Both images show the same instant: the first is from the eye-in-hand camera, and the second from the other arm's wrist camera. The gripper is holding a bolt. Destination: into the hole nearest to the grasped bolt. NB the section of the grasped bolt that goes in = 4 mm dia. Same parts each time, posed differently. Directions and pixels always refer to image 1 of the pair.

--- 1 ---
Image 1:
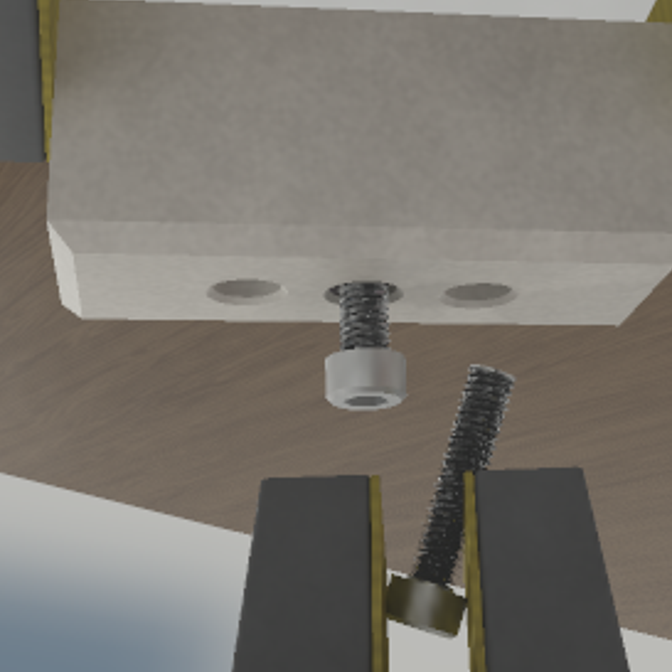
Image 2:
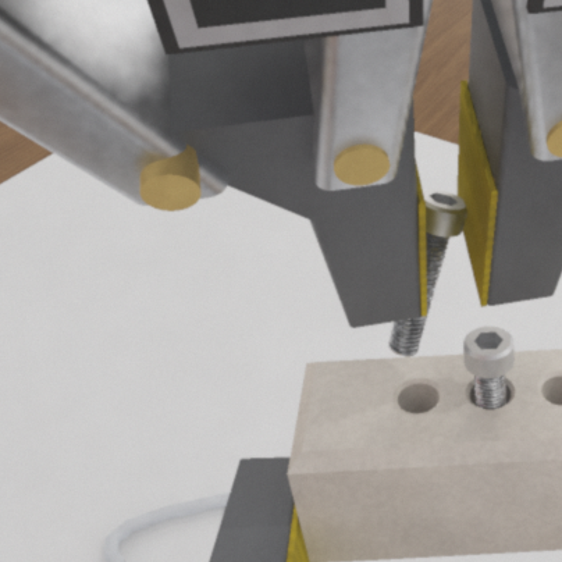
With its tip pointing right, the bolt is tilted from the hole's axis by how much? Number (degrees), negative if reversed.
+19.6
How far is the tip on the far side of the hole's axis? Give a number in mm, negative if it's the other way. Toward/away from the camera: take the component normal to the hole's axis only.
+3.4
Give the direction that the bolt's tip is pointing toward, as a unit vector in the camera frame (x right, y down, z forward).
[0.30, -0.93, 0.24]

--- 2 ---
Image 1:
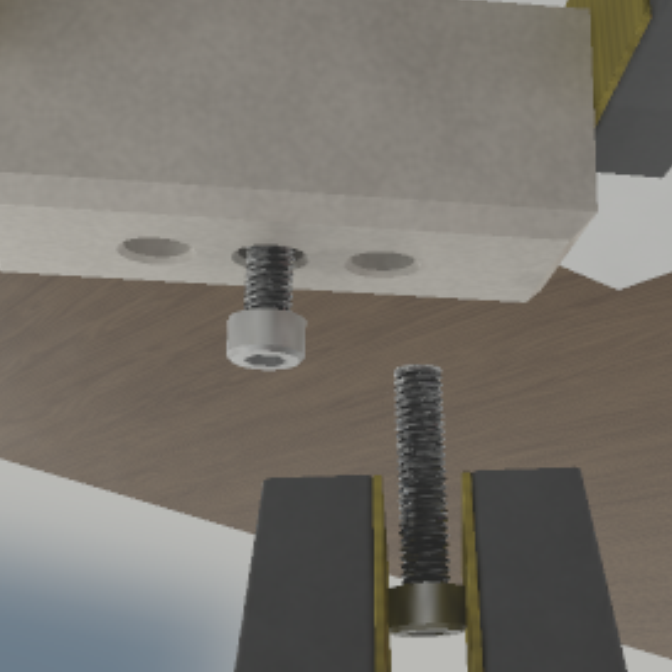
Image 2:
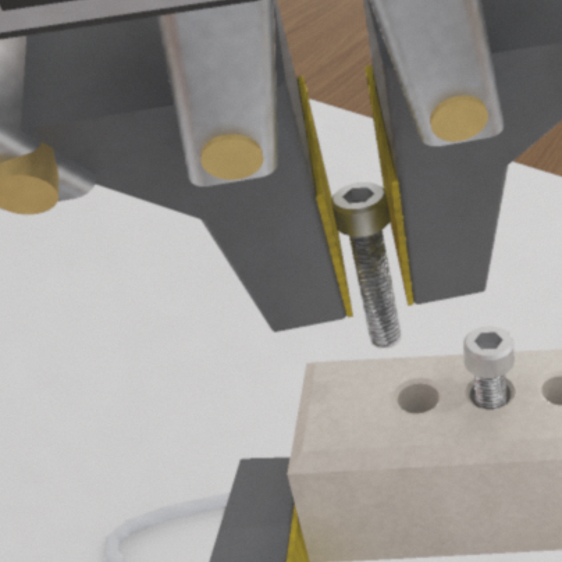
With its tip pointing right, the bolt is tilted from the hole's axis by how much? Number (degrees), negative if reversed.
-2.6
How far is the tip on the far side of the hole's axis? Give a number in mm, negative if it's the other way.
+2.2
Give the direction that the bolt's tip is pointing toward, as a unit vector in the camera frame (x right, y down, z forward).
[-0.03, -0.92, 0.38]

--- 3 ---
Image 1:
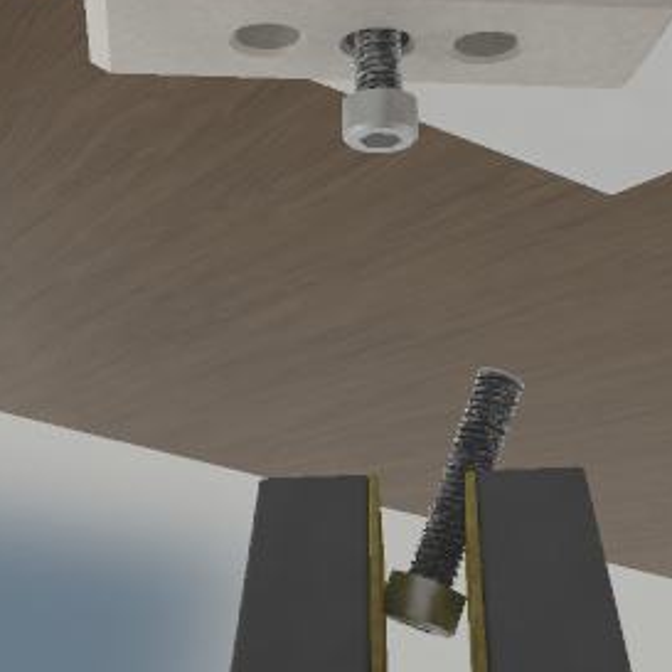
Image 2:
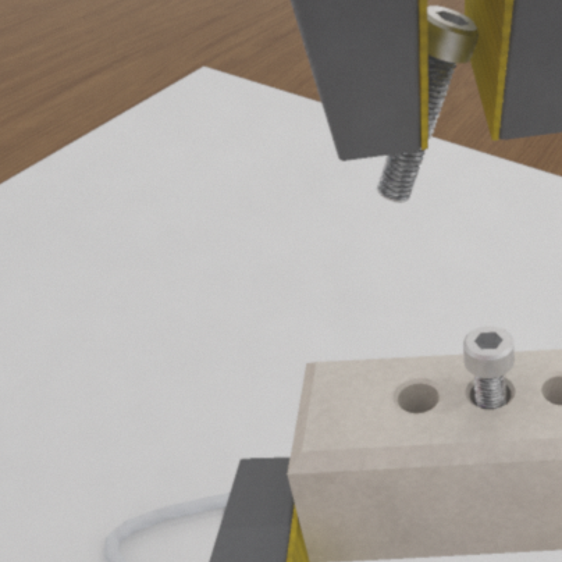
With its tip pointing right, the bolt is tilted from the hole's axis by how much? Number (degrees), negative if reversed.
+21.9
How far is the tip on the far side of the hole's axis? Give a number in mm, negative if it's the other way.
+4.8
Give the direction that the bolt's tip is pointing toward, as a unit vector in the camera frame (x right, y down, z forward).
[0.34, -0.88, 0.32]
